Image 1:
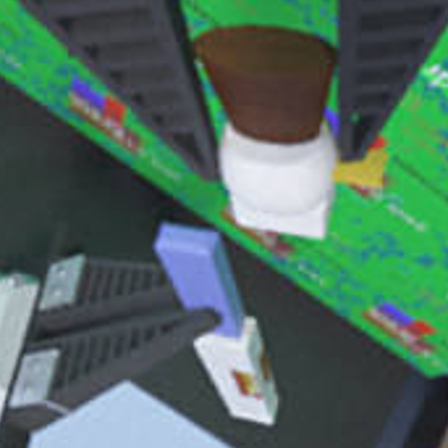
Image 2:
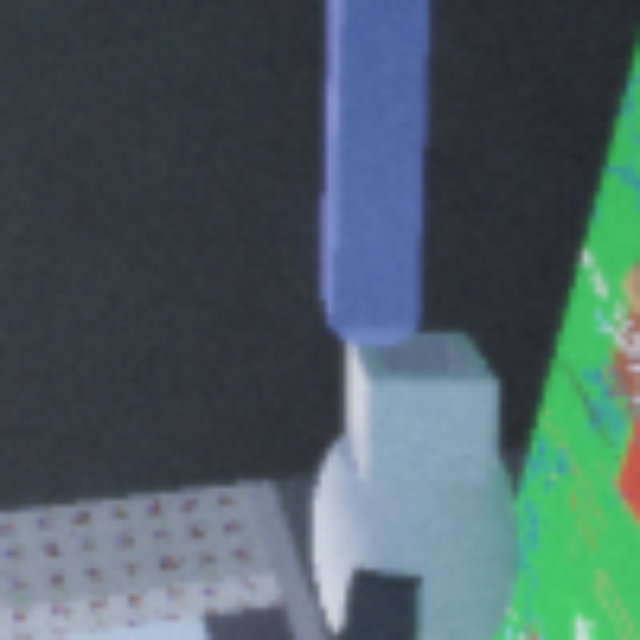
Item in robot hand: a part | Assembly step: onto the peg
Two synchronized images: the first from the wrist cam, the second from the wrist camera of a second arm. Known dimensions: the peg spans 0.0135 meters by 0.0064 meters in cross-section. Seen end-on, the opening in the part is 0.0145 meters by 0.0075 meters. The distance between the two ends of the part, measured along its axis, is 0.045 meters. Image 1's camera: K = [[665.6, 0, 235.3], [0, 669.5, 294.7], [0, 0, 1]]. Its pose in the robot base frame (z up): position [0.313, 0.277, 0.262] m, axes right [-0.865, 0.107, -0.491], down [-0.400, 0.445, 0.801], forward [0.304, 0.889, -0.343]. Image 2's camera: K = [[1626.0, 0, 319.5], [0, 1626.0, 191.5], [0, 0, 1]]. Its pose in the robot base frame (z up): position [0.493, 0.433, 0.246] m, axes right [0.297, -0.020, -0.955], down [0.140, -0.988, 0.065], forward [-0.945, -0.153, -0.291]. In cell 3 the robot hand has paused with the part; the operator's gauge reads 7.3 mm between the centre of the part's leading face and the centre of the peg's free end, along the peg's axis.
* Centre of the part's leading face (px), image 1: [286, 208]
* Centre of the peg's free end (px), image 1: [185, 235]
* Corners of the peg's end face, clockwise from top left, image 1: [166, 226], [208, 233], [204, 246], [161, 238]
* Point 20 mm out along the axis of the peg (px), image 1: [165, 186]
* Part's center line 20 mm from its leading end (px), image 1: [277, 150]
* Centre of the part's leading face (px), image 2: [419, 353]
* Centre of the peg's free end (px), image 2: [366, 329]
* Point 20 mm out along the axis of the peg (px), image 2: [359, 572]
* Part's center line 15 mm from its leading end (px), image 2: [415, 509]
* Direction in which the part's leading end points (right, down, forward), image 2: [0.02, -0.99, -0.12]
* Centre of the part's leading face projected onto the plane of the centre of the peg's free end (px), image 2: [421, 277]
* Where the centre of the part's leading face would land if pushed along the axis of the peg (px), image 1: [288, 225]
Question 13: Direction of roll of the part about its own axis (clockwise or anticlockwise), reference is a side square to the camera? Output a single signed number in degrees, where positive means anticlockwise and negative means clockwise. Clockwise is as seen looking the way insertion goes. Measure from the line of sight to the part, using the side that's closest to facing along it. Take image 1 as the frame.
-21
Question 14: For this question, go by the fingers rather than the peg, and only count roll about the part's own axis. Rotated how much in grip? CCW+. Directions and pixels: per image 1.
-16°
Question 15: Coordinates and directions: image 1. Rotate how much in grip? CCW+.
+16°
